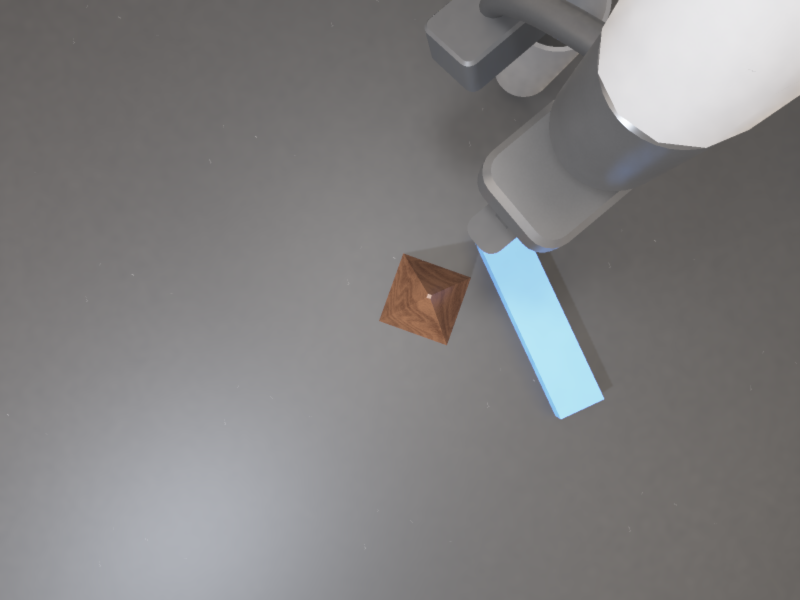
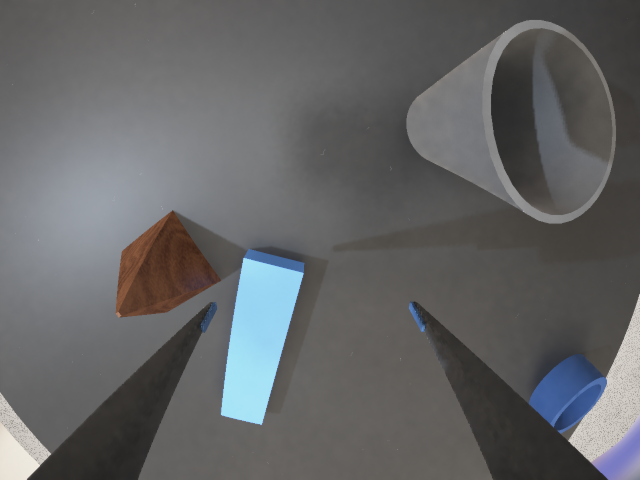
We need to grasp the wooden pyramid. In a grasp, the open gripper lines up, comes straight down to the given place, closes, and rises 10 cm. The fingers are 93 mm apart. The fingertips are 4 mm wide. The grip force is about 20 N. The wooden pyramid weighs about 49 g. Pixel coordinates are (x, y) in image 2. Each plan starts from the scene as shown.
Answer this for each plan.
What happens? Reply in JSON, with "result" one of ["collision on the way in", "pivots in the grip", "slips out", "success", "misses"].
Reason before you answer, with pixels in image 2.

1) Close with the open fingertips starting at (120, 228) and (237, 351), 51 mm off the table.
Way in: clear.
Between the pads: nothing. They close 18 mm to the side of it.
Answer: {"result": "misses"}

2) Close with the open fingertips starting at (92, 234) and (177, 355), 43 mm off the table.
Way in: clear.
The fingers overlap it by 16 mm from their tips.
Width at the pads: 22 mm
Once gripped, the pads press on it about 25° from head-on.
Weight: about 49 g
Center of mass: (157, 275), 7 mm horizontally from the middle of where it's gripped
The pads can hold that.
Answer: {"result": "success"}

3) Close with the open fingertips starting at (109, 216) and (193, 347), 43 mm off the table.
Way in: clear.
The fingers overlap it by 7 mm from their tips.
Width at the pads: 22 mm
Once gripped, the pads press on it about 25° from head-on.
Weight: about 49 g
Center of mass: (157, 275), 10 mm horizontally from the middle of where it's gripped
The pads can hold that.
Answer: {"result": "success"}

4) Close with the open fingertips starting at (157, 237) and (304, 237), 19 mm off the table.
Way in: a finger hits the wooden pyramid at (152, 243).
Answer: {"result": "collision on the way in"}

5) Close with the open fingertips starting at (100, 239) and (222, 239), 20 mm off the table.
Way in: clear.
The fingers overlap it by 7 mm from their tips.
They meet a corner or a slope.
That's too steep for friction to hold.
Answer: {"result": "slips out"}
